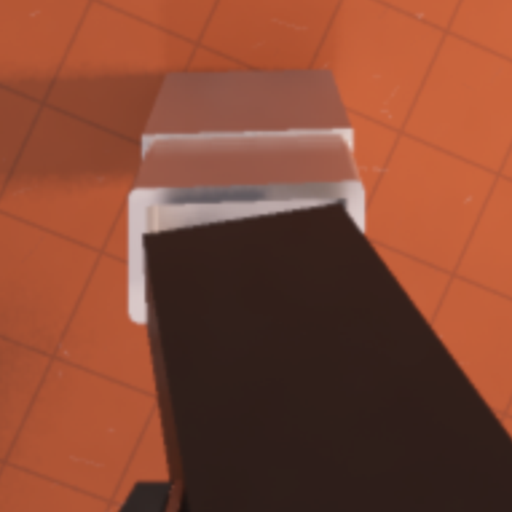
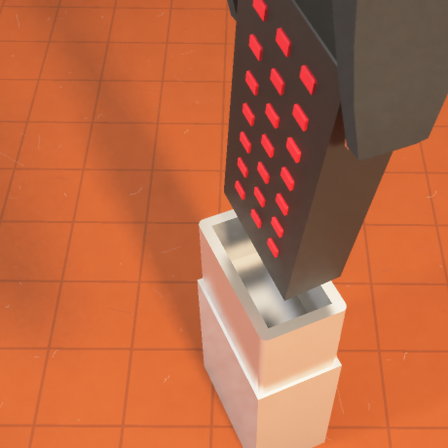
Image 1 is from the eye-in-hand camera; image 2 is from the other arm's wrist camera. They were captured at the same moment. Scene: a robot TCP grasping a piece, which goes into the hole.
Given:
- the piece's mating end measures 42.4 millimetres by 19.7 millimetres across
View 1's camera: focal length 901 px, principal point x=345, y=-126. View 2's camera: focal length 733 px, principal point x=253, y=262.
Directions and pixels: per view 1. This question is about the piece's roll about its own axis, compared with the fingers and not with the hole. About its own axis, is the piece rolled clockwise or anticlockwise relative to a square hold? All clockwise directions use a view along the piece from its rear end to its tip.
Anticlockwise

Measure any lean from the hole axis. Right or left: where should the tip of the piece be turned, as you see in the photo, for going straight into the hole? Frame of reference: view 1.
right

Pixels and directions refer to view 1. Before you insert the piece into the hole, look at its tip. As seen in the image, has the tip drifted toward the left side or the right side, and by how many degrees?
The left side, 11.0 degrees

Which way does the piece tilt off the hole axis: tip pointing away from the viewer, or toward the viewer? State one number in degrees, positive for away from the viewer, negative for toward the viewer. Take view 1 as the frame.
-1.0

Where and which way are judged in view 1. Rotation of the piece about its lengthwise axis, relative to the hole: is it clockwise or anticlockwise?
Anticlockwise

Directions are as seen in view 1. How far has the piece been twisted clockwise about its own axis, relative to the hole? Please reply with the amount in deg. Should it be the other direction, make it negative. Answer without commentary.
-2.4

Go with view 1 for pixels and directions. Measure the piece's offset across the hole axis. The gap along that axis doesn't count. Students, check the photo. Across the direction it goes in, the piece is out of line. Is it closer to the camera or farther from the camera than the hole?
Closer

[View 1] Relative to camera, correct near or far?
Far

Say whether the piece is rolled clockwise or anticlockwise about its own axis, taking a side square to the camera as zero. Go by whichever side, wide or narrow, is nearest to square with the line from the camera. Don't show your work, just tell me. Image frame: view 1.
Clockwise
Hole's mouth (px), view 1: x=248, y=251
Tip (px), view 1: x=246, y=262
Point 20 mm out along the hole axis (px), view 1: x=247, y=294
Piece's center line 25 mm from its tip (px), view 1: x=270, y=323
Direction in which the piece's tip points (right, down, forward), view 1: [-0.29, -0.04, 0.96]
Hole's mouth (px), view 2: x=269, y=263
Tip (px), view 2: x=280, y=233
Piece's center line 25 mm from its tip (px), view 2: x=290, y=191
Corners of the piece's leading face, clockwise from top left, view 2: x=223, y=192, x=277, y=171, x=340, y=277, x=284, y=301
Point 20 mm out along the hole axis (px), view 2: x=271, y=224
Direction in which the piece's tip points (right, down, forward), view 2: [-0.07, 0.45, 0.89]
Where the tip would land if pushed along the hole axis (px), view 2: x=278, y=259
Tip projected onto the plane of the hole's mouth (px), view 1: x=246, y=235
